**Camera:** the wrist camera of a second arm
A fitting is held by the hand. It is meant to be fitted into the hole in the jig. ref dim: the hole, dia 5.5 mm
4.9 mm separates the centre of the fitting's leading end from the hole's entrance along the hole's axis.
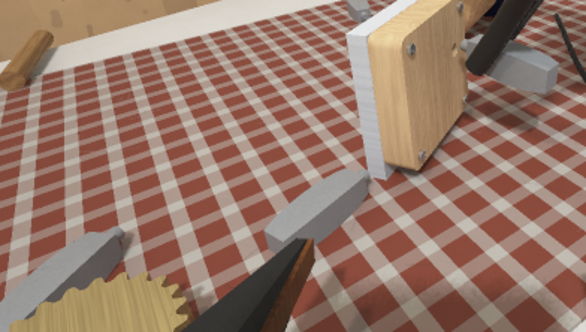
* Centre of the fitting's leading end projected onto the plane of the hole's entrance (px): [453, 43]
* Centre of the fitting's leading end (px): [463, 44]
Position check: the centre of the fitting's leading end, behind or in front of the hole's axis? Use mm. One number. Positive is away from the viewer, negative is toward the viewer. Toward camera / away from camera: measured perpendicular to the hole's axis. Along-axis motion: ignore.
-2.4
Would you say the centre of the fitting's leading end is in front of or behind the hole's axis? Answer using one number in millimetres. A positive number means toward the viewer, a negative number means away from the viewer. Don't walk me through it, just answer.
2.4
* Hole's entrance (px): [454, 50]
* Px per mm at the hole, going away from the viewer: 0.9
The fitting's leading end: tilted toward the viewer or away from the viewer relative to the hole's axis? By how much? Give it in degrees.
Away, 12 degrees
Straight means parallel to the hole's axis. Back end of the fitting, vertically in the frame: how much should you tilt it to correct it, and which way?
12°, up
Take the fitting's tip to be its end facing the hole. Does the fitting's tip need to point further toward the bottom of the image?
Yes
